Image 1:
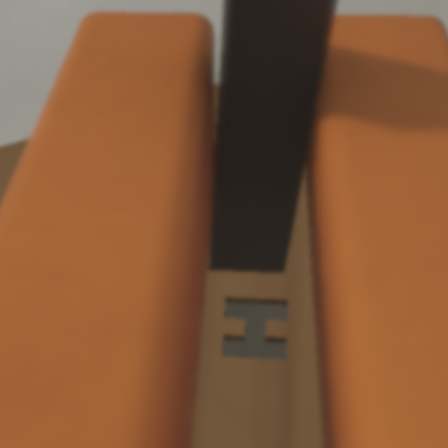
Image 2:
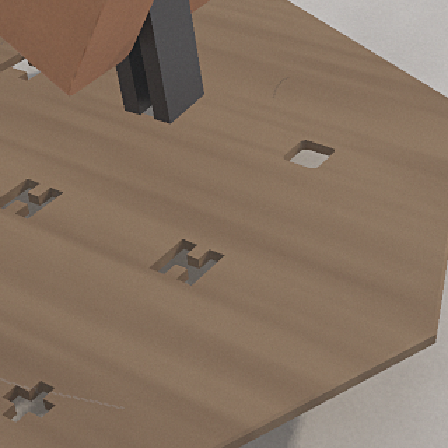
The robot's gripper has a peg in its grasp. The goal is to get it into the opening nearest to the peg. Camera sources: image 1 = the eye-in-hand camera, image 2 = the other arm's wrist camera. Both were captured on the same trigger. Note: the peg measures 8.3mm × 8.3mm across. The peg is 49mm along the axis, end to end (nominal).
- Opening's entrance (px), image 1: [255, 327]
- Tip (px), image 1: [247, 238]
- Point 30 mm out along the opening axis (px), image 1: [255, 223]
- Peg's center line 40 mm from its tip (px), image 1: [273, 20]
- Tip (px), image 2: [164, 102]
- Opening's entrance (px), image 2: [186, 261]
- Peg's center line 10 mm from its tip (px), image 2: [153, 43]
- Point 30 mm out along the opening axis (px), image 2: [164, 97]
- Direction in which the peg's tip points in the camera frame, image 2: [0.10, 0.82, 0.57]
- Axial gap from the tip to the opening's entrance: 28.4 mm
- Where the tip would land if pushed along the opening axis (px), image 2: [185, 256]
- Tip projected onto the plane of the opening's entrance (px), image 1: [248, 334]
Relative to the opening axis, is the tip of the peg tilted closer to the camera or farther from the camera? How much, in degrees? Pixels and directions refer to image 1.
0°
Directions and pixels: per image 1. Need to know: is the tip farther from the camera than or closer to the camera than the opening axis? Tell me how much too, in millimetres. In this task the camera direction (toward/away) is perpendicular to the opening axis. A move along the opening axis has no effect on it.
Closer, 1.0 mm
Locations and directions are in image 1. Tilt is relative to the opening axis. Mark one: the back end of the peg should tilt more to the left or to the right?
left
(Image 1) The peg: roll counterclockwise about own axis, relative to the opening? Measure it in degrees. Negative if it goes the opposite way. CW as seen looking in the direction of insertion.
2
